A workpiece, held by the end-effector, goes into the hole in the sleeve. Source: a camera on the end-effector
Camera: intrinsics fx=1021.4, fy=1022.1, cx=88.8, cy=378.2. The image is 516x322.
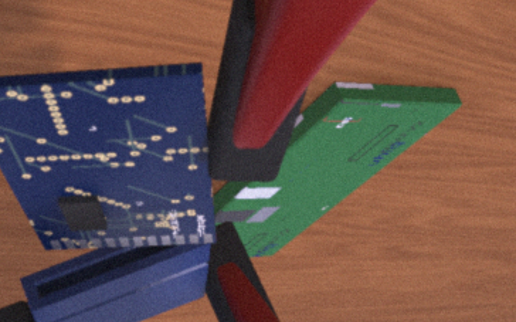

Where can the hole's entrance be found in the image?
(115, 260)
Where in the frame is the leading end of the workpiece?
(129, 241)
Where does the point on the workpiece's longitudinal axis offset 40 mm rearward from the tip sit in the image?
(89, 113)
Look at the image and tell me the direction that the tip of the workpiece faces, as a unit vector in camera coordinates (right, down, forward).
[0.15, 0.22, 0.96]
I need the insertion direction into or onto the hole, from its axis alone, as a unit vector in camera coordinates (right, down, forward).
[0.07, 0.29, 0.96]
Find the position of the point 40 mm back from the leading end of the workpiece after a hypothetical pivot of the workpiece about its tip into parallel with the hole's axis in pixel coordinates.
(118, 89)
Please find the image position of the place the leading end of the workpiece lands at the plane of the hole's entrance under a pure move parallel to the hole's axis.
(131, 263)
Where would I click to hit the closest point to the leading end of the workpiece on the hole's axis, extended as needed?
(112, 239)
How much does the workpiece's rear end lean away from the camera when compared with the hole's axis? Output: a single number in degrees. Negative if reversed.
-4
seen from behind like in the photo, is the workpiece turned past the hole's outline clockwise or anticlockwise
clockwise
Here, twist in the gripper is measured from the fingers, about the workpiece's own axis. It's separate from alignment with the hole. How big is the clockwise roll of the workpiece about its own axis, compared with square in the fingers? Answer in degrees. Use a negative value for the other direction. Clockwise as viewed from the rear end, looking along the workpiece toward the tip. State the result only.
-1
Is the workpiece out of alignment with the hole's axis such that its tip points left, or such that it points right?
right
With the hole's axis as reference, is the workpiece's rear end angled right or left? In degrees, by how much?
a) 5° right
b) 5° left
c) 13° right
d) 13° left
b
